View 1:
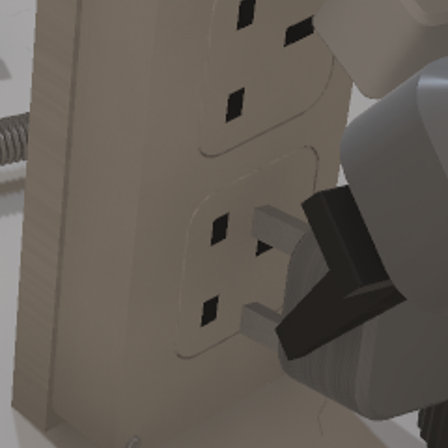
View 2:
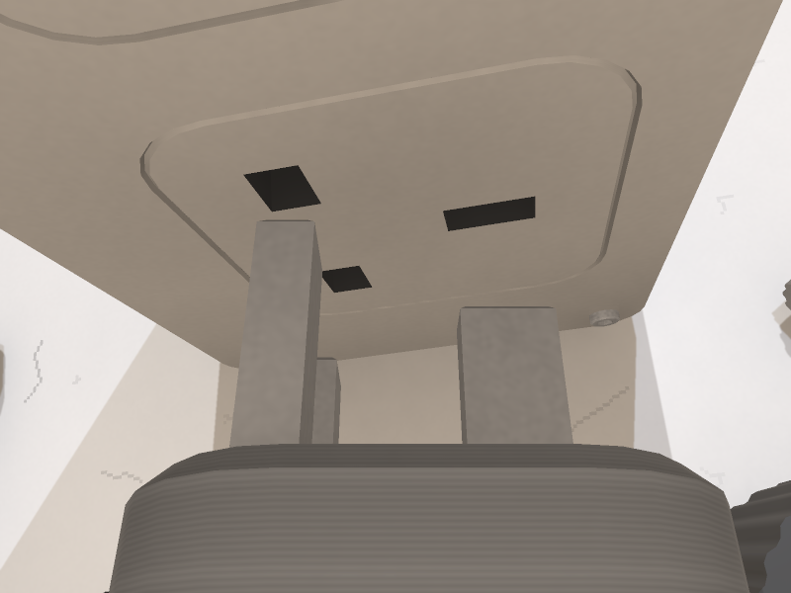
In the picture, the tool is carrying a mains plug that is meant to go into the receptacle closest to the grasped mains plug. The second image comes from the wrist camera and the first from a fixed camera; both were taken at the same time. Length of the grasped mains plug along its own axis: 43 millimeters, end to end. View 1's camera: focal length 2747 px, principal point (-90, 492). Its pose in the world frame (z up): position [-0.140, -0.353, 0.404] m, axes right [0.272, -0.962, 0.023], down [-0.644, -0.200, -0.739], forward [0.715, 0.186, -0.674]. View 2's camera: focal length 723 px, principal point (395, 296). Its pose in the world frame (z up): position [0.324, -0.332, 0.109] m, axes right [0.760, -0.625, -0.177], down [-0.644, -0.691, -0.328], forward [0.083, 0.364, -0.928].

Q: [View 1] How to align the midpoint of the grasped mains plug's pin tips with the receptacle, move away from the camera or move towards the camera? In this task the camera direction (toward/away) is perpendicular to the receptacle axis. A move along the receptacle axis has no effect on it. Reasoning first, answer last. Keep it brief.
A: View 1: tip at (284, 259), receptacle at (246, 254)
View 2: tip at (417, 314), receptacle at (413, 226)
Let g be the gap along the axis, d the offset away from view 1's camera, and s the offset downward in view 1
s ≈ -3.5 mm
In view 1 it looks 7.4 mm out along the axis: 0.85 g + 0.52 d = 7.4
In view 2 it looks -0.4 mm across the axis (right is positive): 0.79 d - 0.62 s = -0.4
Solving: g = 10.7 mm, d = -3.3 mm
Final answer: away
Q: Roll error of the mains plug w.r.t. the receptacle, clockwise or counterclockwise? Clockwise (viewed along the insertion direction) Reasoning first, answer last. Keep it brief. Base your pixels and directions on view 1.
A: Across its tip, its midline runs from (277, 321) to (292, 197)
Matched to the receptacle, that would run from (286, 317) to (283, 200)
So it's rolled about 11° clockwise
Final answer: clockwise
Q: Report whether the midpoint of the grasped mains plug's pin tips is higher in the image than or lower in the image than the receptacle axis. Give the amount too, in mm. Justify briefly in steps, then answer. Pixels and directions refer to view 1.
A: Tip at (284, 259), receptacle at (246, 254)
Gap along the axis ≈ 10.8 mm
Pushed straight in, it lands at (248, 235)
Its miss has a component of 16.7 px up in the image
Scale that way ≈ 4.71 px/mm
Offset = 16.7 / 4.71 = 3.5 mm
Final answer: higher, 3.5 mm
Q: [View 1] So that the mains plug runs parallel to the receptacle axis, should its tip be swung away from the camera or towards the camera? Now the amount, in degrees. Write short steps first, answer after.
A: If it were straight, the mains plug would be seen about 59° from end-on
It's seen about 50° from end-on
Its tail end leans 59 - 50 = 9° towards the camera, so its tip points away from the camera
Final answer: towards, 9 deg
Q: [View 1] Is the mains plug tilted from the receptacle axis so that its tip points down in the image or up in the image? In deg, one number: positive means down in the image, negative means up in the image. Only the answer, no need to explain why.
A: 6
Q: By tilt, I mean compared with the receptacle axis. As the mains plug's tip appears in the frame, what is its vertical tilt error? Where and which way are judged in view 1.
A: Tip tilted down
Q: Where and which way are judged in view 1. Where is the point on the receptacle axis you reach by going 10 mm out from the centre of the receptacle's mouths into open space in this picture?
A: (279, 276)
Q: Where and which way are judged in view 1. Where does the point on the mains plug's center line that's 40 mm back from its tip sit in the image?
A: (421, 327)
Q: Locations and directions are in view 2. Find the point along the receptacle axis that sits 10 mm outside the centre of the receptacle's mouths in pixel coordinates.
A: (423, 323)
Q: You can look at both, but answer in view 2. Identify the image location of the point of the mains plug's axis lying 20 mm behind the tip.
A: (421, 556)
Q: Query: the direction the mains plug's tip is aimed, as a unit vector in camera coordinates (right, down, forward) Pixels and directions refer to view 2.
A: [0.00, -0.86, 0.51]
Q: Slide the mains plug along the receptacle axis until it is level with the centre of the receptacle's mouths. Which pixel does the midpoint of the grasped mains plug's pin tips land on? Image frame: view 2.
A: (406, 204)
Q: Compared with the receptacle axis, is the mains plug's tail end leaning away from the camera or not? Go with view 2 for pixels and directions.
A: no
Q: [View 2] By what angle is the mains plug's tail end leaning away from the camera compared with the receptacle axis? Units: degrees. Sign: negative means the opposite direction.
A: -11
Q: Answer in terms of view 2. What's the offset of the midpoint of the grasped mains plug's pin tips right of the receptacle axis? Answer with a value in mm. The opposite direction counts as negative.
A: -0.5
